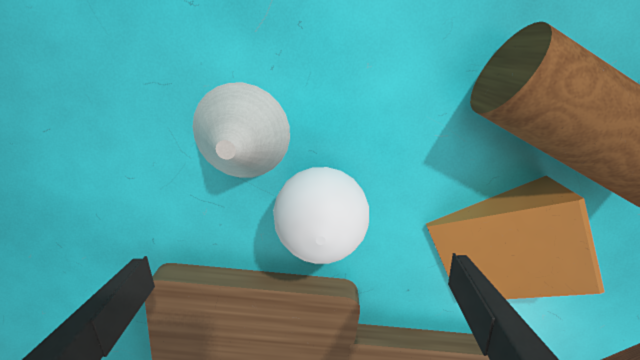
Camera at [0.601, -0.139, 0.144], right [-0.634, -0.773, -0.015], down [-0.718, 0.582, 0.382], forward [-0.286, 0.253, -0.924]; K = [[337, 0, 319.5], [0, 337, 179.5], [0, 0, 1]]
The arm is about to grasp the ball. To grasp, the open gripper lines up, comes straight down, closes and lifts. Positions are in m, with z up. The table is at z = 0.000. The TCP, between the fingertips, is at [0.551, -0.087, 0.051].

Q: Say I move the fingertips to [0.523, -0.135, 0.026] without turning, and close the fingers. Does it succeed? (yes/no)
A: no

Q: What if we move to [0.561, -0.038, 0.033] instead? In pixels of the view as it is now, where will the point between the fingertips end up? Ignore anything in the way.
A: [197, 290]

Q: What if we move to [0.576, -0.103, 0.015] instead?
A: [295, 154]

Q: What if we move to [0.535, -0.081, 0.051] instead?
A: [315, 308]

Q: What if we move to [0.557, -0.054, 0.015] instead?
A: [240, 249]
